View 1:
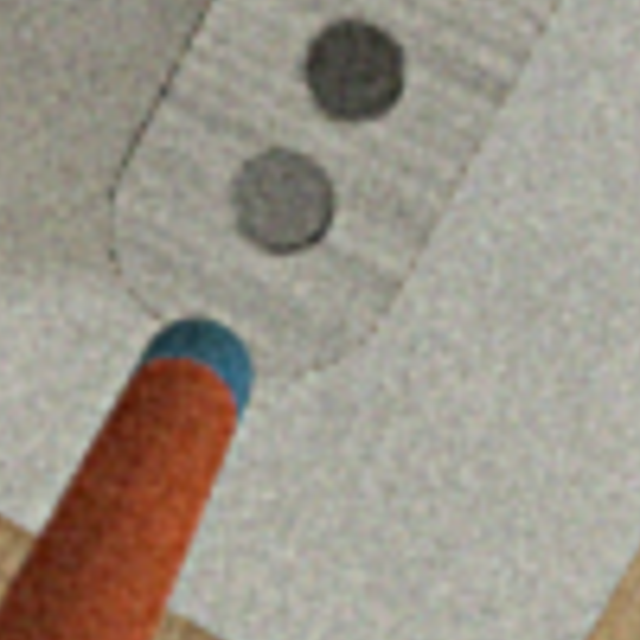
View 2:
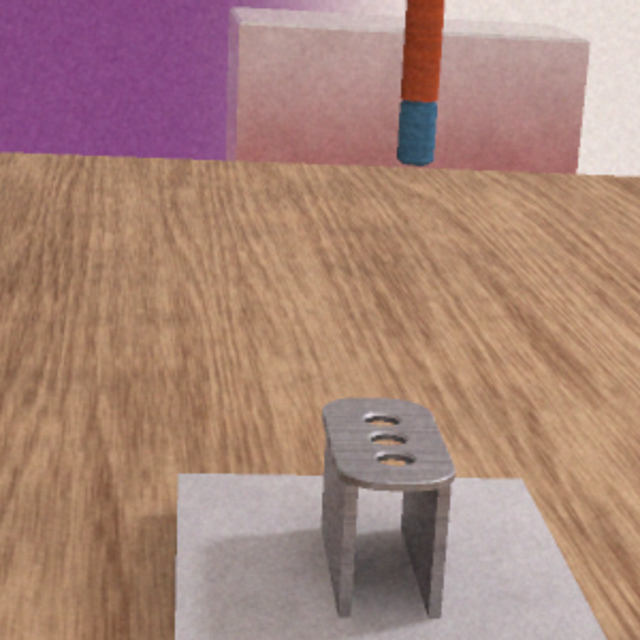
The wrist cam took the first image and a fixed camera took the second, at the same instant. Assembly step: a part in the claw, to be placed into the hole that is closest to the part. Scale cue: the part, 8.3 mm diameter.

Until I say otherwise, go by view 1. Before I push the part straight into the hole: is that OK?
Yes. It's lined up and straight, so push it straight in.
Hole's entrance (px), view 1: (280, 202)
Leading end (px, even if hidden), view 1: (198, 369)
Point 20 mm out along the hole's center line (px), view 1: (261, 241)
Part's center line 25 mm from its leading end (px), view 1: (156, 457)
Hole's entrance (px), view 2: (395, 458)
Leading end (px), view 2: (414, 163)
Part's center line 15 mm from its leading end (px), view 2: (419, 94)
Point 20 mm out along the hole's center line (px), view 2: (400, 377)
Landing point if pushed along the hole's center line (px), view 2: (395, 457)
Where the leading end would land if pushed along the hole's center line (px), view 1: (280, 202)
